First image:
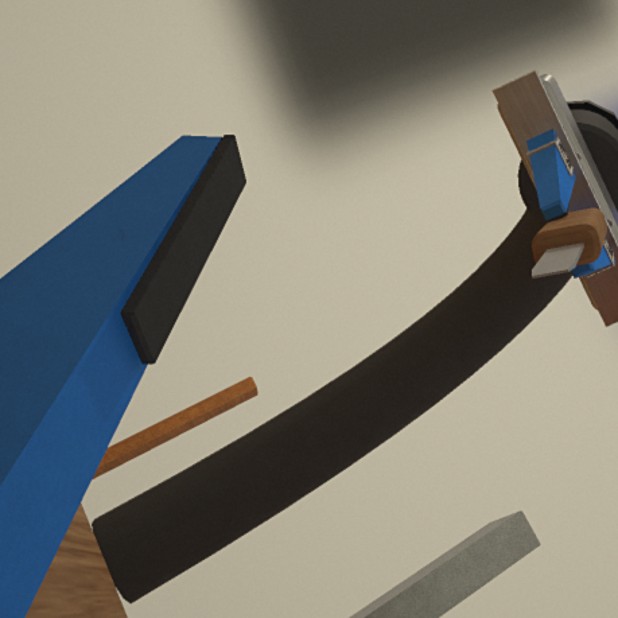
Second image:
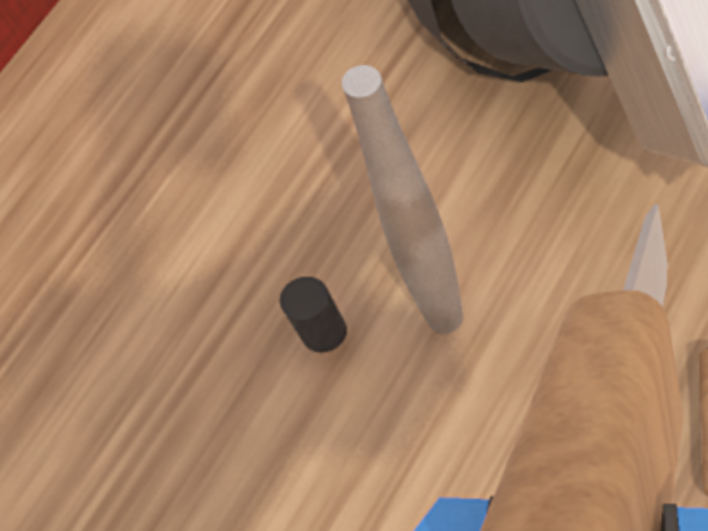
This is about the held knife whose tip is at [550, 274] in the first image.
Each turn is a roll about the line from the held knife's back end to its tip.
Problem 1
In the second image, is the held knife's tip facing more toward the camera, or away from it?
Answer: Away

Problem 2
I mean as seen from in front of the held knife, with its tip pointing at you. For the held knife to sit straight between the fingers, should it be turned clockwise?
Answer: No
